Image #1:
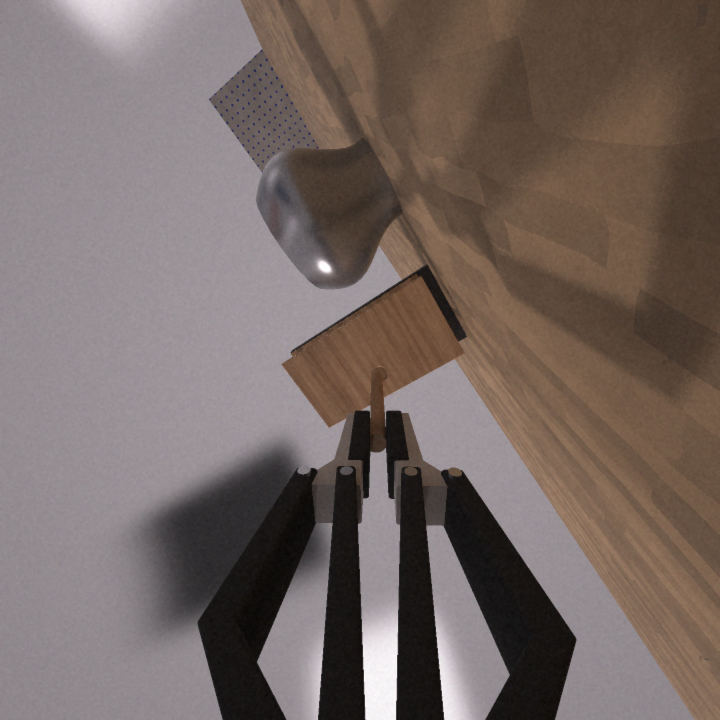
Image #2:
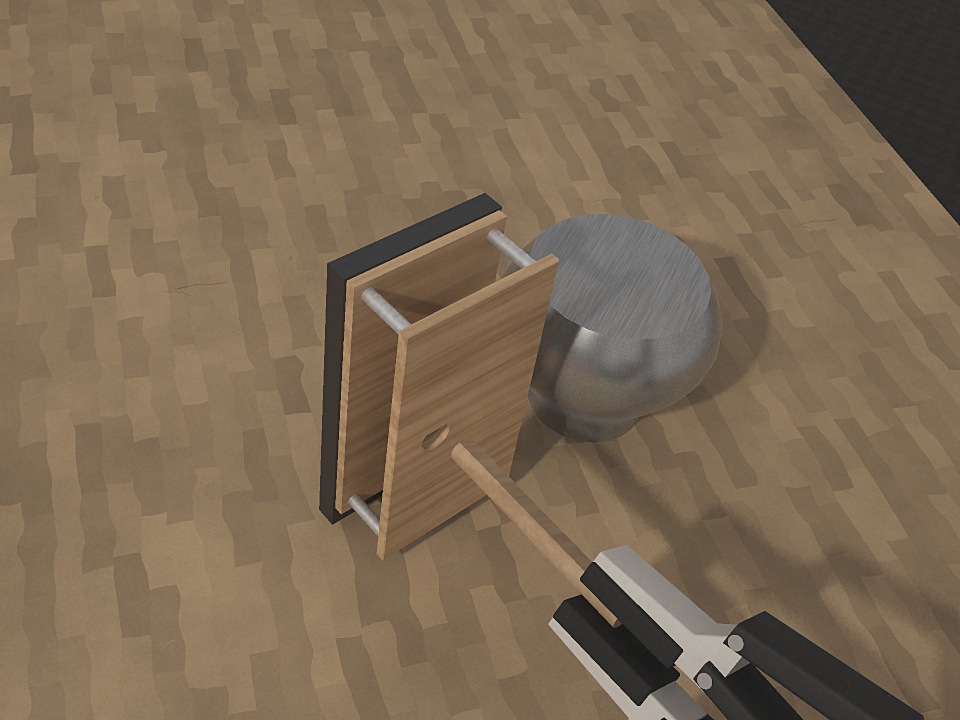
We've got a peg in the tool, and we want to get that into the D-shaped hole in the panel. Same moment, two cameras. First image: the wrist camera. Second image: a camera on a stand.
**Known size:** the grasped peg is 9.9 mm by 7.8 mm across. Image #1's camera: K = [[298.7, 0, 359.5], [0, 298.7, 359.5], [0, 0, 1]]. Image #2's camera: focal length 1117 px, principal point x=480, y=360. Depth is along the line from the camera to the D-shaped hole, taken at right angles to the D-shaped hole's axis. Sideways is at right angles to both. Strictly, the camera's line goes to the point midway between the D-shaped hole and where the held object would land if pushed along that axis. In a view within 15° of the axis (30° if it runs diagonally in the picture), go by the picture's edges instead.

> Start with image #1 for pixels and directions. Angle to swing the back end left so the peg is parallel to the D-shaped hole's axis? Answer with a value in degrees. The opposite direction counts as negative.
0.6
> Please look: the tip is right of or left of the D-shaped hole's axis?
Left
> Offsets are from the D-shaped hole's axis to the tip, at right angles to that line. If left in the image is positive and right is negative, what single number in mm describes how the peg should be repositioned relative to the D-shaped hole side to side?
-3.3 mm
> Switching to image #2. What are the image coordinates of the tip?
x=462, y=448
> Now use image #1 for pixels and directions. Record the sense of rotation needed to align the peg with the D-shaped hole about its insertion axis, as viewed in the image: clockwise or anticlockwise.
anticlockwise
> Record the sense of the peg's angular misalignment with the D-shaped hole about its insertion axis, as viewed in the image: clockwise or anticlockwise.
clockwise
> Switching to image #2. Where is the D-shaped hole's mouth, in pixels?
x=435, y=437
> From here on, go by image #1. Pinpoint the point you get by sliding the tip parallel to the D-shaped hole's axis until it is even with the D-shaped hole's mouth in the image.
x=375, y=371
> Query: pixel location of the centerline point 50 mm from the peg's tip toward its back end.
x=375, y=412
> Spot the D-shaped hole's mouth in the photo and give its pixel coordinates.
x=379, y=374
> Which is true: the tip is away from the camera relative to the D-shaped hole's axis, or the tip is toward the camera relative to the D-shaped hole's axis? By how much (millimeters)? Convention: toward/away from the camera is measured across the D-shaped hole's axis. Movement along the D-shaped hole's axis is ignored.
Toward, 1.9 mm
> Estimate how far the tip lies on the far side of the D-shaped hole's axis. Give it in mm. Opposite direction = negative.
-1.9
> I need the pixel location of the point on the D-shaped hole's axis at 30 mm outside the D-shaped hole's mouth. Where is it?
x=380, y=391
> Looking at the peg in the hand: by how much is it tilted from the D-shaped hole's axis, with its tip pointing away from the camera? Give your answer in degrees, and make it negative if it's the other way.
-1.0
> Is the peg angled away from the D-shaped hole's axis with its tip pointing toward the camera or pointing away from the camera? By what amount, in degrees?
Toward, 1.0°
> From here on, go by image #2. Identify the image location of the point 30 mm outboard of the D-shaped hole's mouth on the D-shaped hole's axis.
x=493, y=494
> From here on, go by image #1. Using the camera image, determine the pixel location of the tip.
x=375, y=376
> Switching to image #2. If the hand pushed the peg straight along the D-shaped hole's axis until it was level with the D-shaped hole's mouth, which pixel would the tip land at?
x=443, y=429
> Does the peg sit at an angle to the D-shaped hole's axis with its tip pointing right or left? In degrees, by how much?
Right, 1.0°
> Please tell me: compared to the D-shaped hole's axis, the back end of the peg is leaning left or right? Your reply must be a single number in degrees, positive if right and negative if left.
-1.0
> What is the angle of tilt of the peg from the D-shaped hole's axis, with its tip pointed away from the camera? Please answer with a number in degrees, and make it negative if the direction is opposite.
0.6
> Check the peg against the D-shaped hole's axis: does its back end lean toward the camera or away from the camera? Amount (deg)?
Toward, 0.6°
